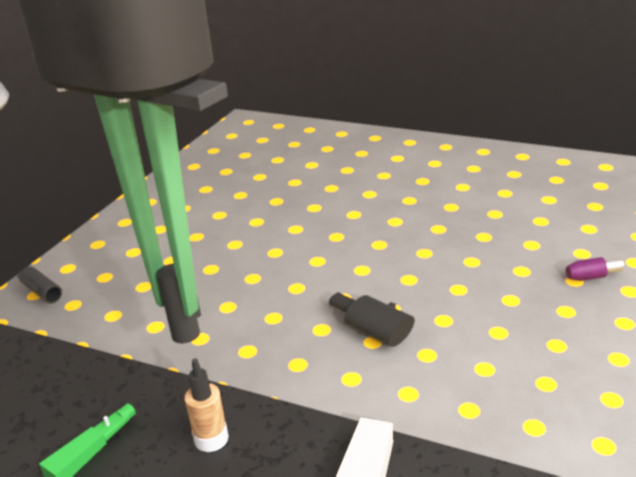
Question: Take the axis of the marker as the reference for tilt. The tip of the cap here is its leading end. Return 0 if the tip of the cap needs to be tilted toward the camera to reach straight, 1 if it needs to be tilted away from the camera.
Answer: 1
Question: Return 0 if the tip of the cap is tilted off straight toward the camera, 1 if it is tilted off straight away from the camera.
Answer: 0
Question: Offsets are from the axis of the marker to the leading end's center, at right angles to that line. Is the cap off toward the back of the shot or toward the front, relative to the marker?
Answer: Toward the front
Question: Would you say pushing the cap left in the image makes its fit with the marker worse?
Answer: Yes
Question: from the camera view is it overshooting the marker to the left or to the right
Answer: to the left
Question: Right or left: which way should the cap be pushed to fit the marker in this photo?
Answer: It should be pushed to the right.
